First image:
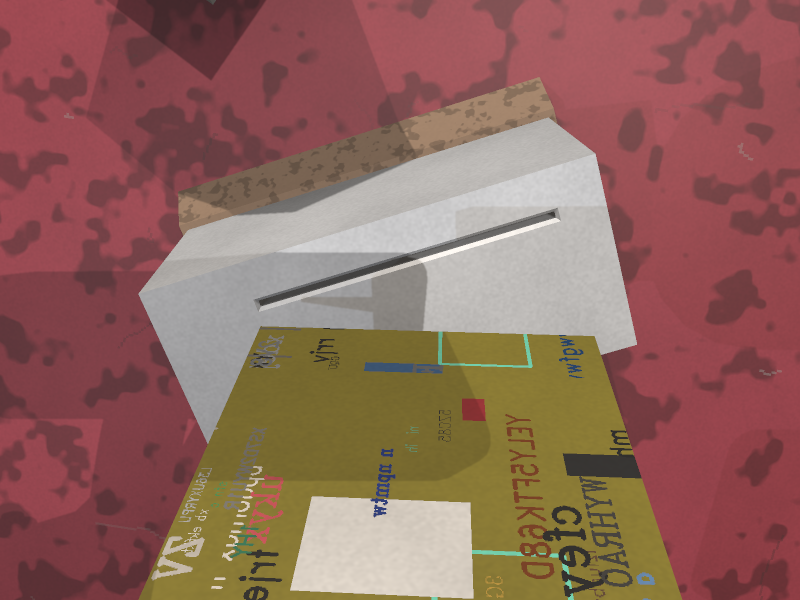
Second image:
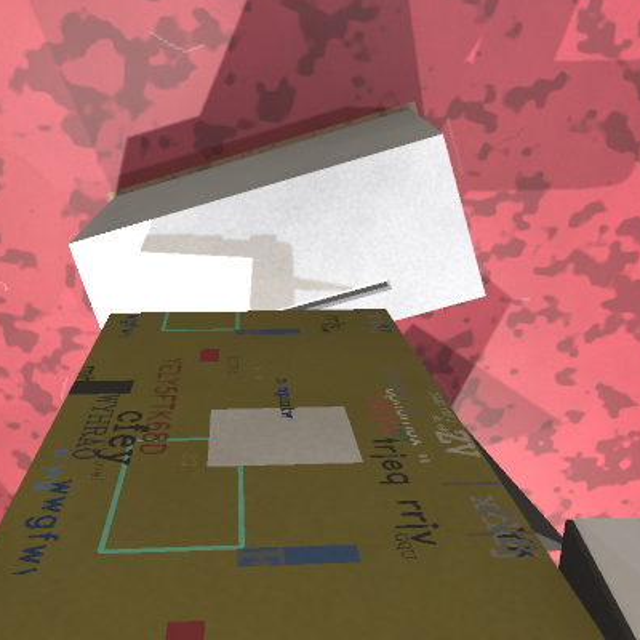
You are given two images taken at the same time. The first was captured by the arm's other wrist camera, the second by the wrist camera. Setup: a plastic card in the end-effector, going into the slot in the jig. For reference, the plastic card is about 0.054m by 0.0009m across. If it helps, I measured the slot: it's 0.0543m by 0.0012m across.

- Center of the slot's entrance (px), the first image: [405, 260]
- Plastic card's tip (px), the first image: [425, 332]
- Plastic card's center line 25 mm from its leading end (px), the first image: [420, 422]
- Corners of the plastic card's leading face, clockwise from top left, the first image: [269, 325], [585, 335], [585, 340], [269, 330]
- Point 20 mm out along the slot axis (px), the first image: [409, 303]
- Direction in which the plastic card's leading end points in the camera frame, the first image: [0.06, -0.45, 0.89]
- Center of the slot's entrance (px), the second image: [267, 318]
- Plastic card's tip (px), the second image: [249, 312]
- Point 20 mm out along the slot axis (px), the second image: [263, 362]
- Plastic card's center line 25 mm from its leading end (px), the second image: [253, 364]
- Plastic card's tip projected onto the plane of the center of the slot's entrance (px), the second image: [253, 285]
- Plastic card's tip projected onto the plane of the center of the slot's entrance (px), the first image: [421, 301]
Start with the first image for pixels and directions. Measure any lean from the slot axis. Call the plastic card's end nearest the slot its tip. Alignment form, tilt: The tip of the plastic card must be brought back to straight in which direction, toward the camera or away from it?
The tip must be brought back 4° away from the camera.
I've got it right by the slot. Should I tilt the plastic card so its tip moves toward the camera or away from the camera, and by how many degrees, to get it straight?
Tip away from the camera, 4°
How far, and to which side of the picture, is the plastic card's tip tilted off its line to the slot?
5° to the right
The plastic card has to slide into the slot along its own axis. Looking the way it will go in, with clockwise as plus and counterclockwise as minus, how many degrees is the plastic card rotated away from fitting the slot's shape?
+17°
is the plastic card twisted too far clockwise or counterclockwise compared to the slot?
clockwise
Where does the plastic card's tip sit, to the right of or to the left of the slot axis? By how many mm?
2 mm right
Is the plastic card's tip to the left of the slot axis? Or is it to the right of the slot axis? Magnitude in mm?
2 mm right
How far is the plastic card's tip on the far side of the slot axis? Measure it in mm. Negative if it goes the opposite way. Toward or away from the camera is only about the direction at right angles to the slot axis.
8
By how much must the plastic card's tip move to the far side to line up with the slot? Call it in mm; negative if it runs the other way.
-8
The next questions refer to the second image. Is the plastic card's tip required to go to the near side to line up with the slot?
No
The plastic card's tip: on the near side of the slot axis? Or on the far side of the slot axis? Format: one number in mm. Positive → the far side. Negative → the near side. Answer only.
-7
